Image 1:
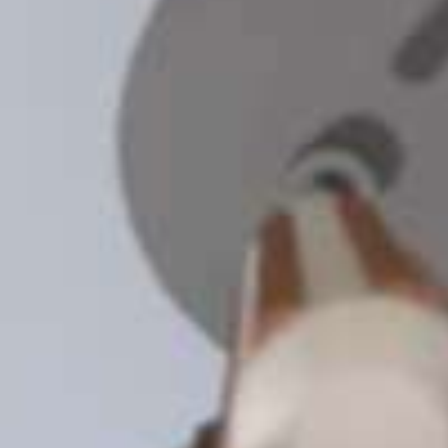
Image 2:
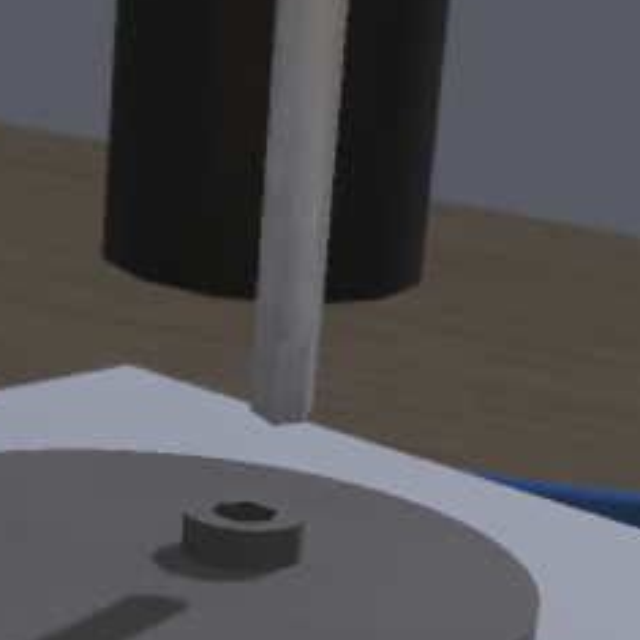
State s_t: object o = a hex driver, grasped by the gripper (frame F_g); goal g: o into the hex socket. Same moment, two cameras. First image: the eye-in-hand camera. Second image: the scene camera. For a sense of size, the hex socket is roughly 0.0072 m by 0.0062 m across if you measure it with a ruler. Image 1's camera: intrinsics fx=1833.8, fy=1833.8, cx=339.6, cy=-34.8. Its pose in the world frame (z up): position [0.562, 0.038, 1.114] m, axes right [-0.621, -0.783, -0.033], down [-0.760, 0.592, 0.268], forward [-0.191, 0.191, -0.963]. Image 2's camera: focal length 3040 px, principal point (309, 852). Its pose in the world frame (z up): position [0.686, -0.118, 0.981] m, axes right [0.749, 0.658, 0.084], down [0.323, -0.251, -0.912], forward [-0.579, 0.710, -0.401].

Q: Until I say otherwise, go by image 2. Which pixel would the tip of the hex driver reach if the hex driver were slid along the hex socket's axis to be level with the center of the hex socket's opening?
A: (271, 521)
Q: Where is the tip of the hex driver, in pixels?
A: (281, 411)
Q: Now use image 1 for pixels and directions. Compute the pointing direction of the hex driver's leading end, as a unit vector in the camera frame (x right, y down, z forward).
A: [-0.04, 0.05, 1.00]
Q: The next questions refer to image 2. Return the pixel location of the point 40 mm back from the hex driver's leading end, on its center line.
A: (309, 39)
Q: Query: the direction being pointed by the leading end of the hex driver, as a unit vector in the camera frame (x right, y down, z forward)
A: [-0.07, 0.73, 0.68]
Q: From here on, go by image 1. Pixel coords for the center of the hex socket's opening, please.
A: (331, 192)
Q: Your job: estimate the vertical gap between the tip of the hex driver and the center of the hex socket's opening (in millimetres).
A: 11 mm
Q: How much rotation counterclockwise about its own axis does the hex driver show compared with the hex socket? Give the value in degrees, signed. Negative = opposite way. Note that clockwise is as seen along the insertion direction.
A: -3.5
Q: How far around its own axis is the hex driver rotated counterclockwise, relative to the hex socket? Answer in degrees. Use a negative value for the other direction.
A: -3.5
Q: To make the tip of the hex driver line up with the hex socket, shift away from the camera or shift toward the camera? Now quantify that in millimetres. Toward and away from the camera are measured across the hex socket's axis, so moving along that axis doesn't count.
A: away, 3 mm
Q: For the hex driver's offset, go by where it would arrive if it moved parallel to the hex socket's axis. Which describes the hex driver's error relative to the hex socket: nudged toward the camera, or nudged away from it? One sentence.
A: It's nudged toward the camera.
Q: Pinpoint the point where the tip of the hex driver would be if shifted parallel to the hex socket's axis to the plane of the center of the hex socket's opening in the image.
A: (313, 172)
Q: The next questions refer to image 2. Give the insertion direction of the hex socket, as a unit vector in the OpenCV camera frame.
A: [-0.08, 0.91, 0.40]
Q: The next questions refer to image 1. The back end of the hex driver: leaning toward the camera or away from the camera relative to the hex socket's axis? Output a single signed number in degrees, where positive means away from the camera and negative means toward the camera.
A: -18.9
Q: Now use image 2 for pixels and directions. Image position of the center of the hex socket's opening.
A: (244, 511)
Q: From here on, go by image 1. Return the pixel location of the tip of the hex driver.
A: (309, 206)
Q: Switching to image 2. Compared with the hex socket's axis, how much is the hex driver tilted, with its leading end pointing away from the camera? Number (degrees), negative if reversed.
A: 19.0
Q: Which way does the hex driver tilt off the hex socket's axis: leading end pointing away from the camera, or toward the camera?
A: away
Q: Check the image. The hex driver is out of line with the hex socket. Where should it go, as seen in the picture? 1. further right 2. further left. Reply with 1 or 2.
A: 2
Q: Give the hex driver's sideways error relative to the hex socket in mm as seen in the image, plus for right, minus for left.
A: +3 mm
